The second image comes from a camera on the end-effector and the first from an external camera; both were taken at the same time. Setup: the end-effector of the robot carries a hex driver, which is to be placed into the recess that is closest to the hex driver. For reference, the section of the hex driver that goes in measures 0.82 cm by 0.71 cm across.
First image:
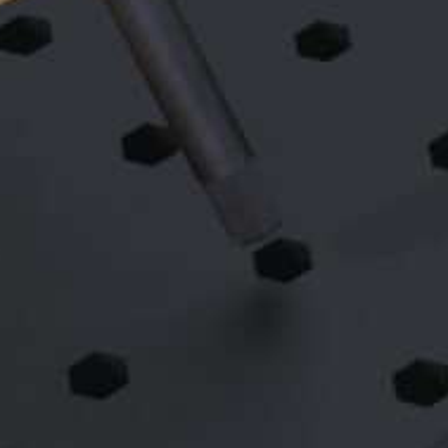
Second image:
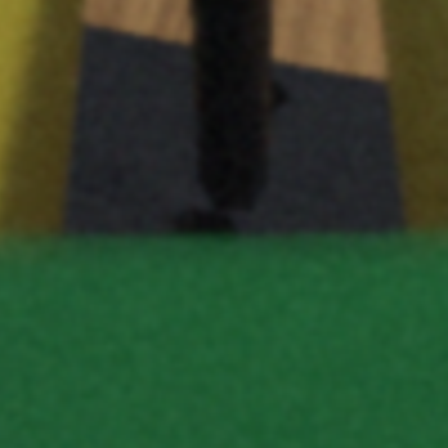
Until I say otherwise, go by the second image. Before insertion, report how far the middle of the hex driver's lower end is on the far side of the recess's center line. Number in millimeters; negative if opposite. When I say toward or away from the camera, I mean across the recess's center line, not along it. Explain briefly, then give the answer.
The second image: tip at [233, 183], recess at [203, 228]
The first image: tip at [258, 231], recess at [282, 260]
Let g be the gap along the axis, d the offset away from the second image's camera, and s the offset to the right in the second image
s ≈ 2.9 mm
In the second image it looks 5.6 mm out along the axis: 0.79 g + 0.62 d = 5.6
In the first image it looks 4.2 mm out along the axis: 0.69 g - 0.54 d - 0.48 s = 4.2
Solving: g = 7.6 mm, d = -0.6 mm
=> -0.6
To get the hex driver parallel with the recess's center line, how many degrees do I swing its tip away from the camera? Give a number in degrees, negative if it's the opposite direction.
-30
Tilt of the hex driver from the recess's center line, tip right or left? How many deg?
right, 3°
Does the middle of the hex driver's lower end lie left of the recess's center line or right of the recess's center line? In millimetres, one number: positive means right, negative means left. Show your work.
Tip at [233, 183], recess at [203, 228]
Gap along the axis ≈ 7.6 mm
Pushed straight in, it lands at [228, 234]
Its miss has a component of 25.1 px right
Scale that way ≈ 8.56 px/mm
Offset = 25.1 / 8.56 = 2.9 mm
=> 2.9
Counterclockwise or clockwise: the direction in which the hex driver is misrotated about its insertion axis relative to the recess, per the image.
counterclockwise
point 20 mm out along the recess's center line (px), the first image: [267, 154]
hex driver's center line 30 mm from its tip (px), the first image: [156, 33]
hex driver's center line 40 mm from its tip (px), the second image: [231, 26]
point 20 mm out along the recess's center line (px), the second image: [216, 90]
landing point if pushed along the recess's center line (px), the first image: [264, 271]
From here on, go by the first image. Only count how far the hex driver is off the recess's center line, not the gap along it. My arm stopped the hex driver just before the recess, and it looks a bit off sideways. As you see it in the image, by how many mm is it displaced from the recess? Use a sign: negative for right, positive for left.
+2.6 mm
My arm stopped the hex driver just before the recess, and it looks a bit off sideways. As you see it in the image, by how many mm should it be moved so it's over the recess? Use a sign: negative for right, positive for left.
-2.6 mm
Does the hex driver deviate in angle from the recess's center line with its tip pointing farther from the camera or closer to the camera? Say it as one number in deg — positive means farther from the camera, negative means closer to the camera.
-25
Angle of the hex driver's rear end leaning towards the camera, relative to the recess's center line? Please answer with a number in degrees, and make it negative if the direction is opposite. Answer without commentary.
-25
